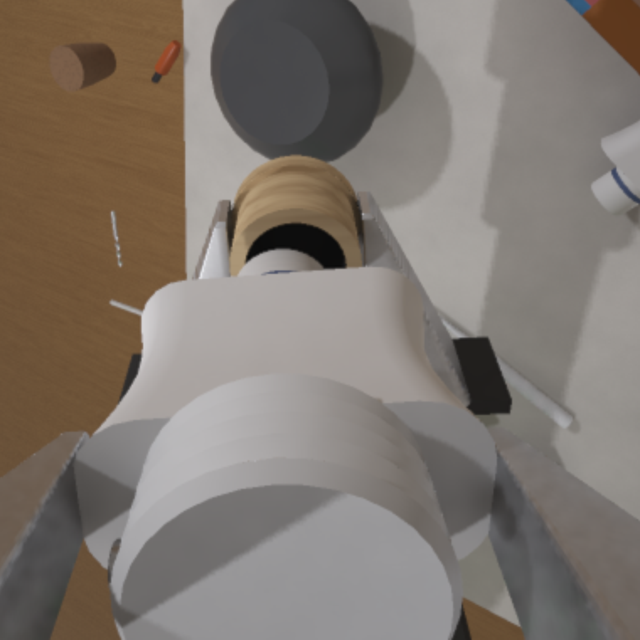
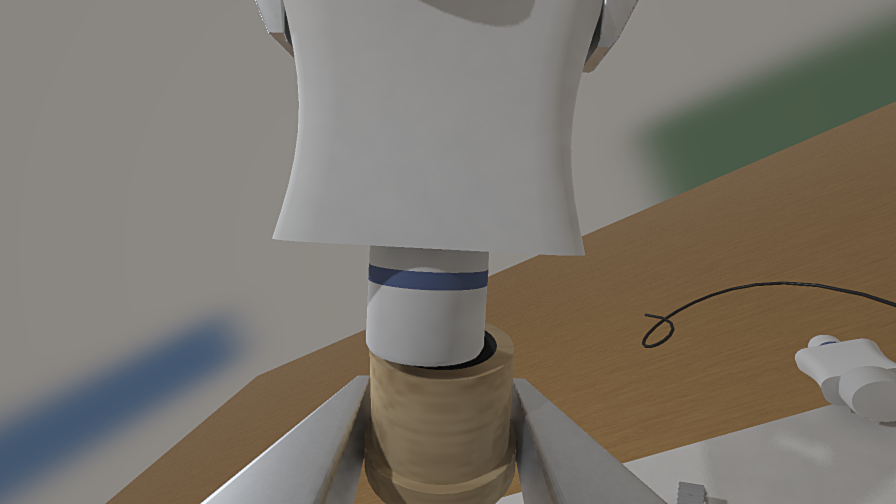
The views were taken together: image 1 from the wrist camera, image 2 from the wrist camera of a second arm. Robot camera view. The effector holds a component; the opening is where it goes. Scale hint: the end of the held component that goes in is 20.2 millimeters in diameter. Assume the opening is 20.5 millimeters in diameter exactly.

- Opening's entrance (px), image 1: [295, 267]
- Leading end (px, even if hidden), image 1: [282, 293]
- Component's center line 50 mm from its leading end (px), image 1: [284, 469]
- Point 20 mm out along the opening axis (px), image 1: [295, 329]
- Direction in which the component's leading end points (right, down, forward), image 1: [0.00, -0.30, 0.95]
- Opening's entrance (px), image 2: [441, 341]
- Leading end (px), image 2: [424, 345]
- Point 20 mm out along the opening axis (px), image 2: [443, 236]
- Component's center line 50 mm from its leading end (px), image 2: [440, 50]
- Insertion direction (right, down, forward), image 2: [-0.02, 0.98, 0.19]
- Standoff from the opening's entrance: 2 mm
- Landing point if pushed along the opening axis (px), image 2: [424, 354]
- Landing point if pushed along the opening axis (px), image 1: [283, 289]

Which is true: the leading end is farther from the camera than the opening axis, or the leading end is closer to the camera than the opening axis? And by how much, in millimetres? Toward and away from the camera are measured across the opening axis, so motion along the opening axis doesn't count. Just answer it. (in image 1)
Farther, 5 mm

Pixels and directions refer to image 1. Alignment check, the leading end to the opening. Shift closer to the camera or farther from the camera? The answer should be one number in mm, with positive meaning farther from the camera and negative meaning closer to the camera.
-5

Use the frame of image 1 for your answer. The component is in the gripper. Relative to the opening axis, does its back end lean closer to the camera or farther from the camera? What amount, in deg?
Closer, 9 deg

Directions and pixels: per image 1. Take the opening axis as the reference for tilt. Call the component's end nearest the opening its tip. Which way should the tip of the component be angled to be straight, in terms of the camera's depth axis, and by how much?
Toward the camera, 9°
